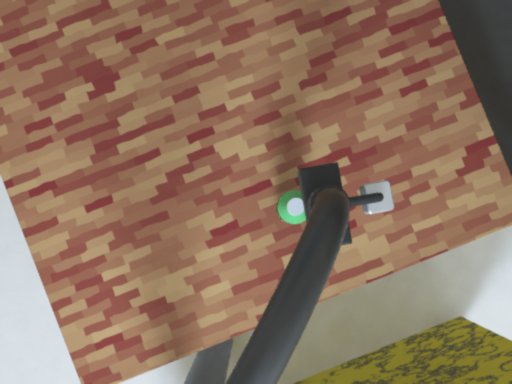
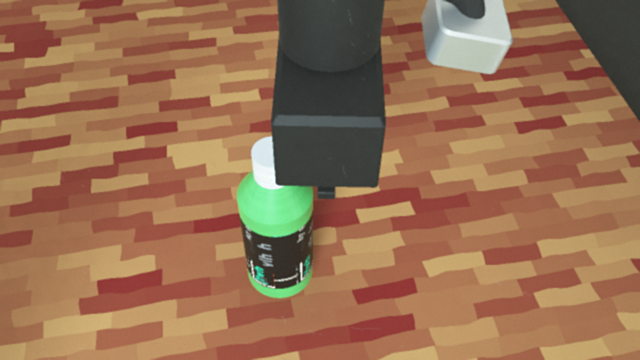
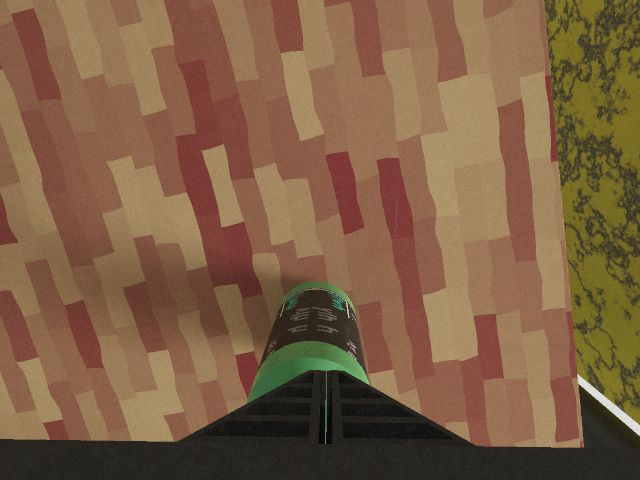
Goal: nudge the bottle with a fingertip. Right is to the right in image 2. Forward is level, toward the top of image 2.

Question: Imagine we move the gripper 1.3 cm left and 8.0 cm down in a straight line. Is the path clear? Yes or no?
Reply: No
